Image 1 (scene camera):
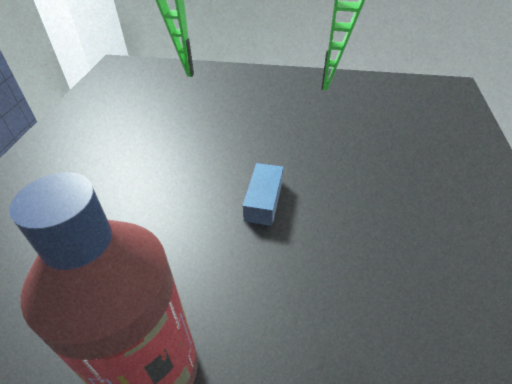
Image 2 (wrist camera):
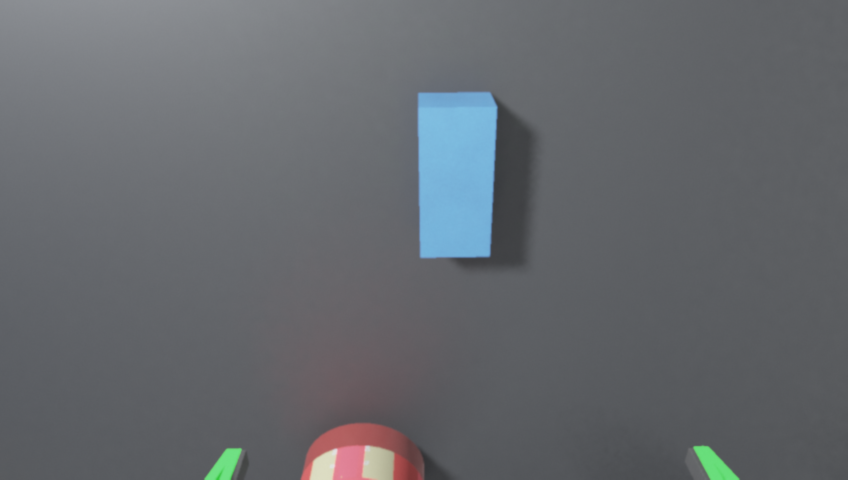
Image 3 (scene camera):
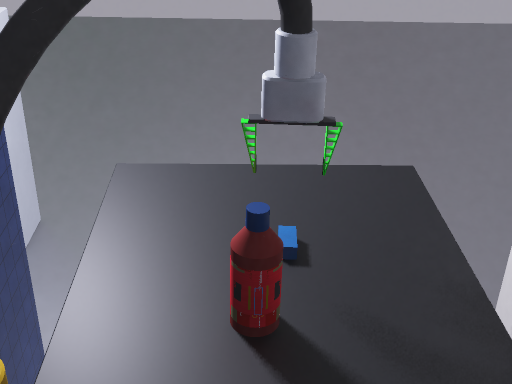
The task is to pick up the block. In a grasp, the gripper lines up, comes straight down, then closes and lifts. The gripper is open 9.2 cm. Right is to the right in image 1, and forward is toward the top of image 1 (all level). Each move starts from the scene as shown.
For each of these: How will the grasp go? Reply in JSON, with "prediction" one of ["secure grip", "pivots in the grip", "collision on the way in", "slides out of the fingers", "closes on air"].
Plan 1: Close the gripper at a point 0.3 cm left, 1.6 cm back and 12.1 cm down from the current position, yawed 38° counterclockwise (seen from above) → {"prediction": "slides out of the fingers"}
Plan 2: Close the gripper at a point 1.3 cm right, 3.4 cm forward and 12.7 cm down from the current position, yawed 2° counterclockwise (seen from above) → {"prediction": "secure grip"}
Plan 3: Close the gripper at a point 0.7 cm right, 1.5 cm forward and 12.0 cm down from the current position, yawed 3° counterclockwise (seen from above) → {"prediction": "secure grip"}
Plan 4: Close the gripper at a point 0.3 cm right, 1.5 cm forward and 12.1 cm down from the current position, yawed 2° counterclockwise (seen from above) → {"prediction": "secure grip"}
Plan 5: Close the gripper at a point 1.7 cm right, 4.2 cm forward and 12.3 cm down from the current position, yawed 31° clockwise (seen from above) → {"prediction": "slides out of the fingers"}
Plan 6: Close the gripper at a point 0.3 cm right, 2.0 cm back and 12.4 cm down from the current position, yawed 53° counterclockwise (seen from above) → {"prediction": "slides out of the fingers"}
